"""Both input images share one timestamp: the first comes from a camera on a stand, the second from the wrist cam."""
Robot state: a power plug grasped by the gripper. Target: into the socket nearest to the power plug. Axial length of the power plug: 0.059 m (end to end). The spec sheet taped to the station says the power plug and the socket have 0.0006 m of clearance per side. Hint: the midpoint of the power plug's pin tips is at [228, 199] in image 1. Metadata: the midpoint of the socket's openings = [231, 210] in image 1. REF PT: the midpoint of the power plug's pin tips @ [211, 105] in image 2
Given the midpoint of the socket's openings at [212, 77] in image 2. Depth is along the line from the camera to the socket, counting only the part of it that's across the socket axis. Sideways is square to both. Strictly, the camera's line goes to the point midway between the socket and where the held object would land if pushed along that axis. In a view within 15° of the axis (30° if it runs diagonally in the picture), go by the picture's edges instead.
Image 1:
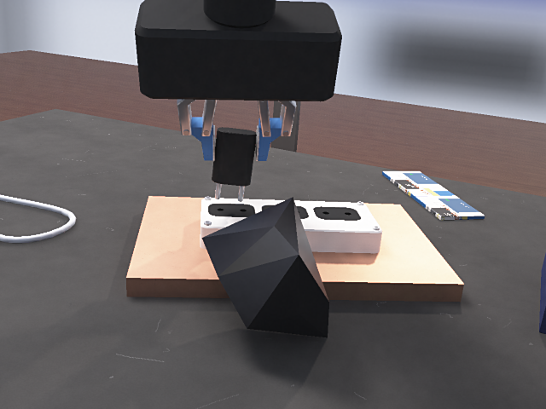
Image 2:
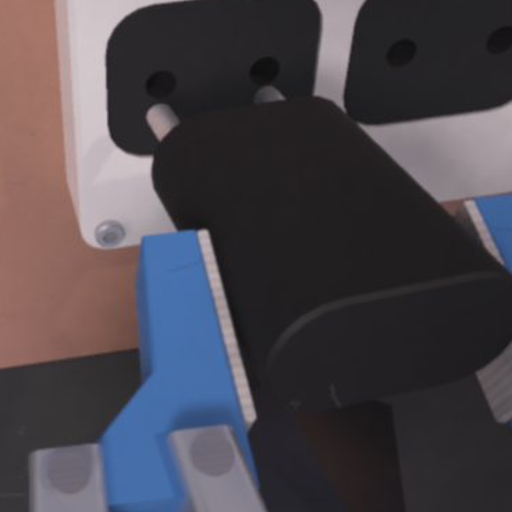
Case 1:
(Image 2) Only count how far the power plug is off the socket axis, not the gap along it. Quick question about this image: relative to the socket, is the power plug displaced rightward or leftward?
It's displaced leftward.
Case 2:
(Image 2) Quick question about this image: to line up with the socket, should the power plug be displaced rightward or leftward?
It should be displaced rightward.
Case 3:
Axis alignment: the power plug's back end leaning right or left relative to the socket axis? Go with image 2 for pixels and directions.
Right
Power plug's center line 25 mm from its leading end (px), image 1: [232, 171]
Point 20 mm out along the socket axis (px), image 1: [232, 187]
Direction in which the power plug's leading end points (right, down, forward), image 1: [-0.14, 0.93, 0.33]
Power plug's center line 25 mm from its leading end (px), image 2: [274, 185]
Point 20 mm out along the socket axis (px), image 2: [250, 136]
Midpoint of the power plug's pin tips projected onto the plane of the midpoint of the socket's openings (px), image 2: [197, 80]
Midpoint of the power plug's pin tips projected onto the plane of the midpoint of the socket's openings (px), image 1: [228, 210]
